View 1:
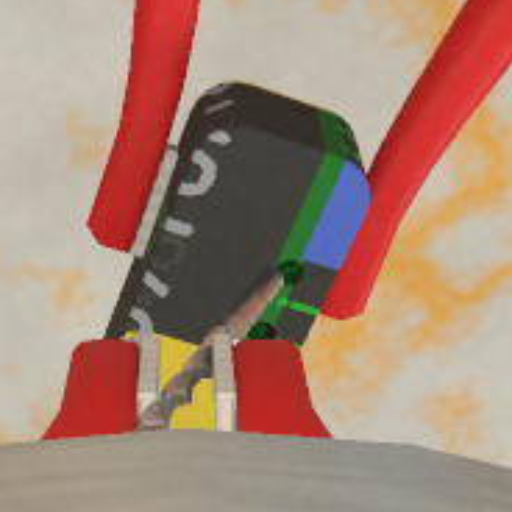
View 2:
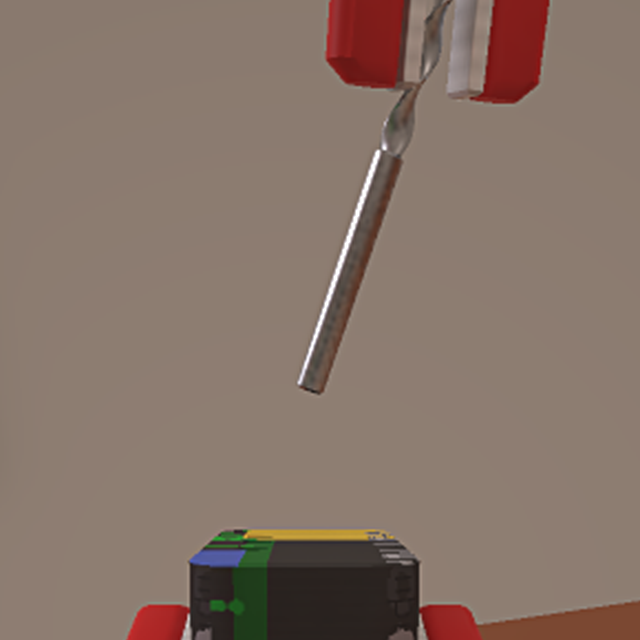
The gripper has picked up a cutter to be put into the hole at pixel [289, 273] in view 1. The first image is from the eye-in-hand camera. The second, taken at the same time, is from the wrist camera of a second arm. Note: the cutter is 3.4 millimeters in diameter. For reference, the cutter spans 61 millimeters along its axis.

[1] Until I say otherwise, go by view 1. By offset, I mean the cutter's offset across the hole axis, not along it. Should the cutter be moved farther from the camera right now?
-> Yes
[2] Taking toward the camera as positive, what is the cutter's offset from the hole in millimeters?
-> 10.3 mm
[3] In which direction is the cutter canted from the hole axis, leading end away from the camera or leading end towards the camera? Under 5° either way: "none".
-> Away
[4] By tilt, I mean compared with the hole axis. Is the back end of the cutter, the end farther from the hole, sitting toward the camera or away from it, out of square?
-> Toward the camera
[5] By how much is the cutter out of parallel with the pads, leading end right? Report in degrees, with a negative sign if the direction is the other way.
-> 15
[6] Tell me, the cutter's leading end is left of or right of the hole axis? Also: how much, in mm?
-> Left, 2.5 mm
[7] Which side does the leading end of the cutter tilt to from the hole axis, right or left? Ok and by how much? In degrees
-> Right, 13°
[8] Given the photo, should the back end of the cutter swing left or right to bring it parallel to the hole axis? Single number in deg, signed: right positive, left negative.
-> 13
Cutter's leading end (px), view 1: (271, 279)
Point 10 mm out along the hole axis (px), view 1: (294, 307)
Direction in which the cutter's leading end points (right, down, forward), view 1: [0.27, -0.32, 0.91]
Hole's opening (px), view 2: (252, 548)
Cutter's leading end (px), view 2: (308, 390)
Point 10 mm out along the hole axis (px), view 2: (252, 469)
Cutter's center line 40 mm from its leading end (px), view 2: (431, 32)
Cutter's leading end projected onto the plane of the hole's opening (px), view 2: (308, 554)
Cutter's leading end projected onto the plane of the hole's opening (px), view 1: (264, 213)
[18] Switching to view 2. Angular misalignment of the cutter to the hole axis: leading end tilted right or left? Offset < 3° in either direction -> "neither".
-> Left
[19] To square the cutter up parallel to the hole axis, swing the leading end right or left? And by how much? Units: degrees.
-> Right, 19°
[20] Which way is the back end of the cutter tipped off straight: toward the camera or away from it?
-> The back end is tipped toward the camera.
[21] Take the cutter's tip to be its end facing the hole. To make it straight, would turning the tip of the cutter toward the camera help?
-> Yes
